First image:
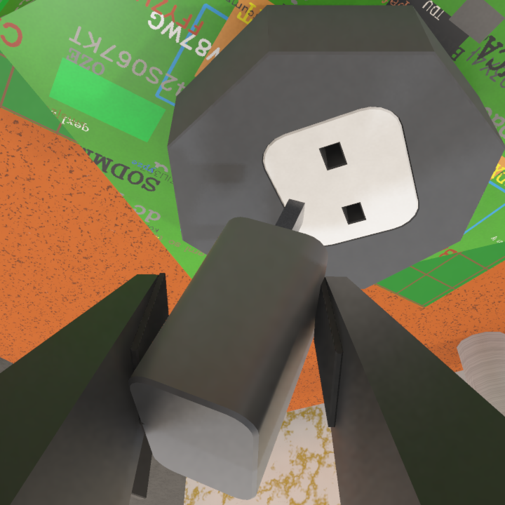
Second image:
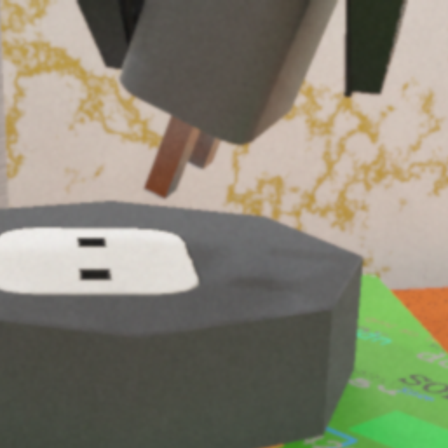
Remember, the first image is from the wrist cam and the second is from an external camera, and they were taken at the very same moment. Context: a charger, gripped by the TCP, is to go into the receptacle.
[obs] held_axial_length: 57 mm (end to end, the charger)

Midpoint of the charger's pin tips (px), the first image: [293, 241]
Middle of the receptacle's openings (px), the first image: [344, 186]
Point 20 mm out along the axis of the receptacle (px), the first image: [354, 242]
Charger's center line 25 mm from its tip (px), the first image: [258, 315]
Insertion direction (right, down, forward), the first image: [0.00, -0.76, 0.65]
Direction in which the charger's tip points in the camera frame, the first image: [0.36, -0.67, 0.64]
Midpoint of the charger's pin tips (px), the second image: [179, 177]
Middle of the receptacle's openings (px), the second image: [93, 257]
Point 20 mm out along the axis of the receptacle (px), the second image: [91, 144]
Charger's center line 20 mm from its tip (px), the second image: [220, 71]
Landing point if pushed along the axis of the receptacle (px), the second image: [177, 258]
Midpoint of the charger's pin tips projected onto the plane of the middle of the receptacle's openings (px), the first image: [290, 201]
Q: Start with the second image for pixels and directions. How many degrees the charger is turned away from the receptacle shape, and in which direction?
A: 23° clockwise
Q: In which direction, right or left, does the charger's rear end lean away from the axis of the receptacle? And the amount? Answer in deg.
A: 19° right
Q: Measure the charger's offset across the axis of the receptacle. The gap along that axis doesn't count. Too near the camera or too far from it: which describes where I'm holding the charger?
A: Too far from it.
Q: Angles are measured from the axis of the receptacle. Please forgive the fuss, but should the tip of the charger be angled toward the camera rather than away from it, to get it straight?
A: Yes
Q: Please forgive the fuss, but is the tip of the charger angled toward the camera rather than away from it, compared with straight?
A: No
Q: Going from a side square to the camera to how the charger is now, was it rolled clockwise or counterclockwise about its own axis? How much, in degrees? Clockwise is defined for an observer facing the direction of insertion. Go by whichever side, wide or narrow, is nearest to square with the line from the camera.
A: 11° clockwise
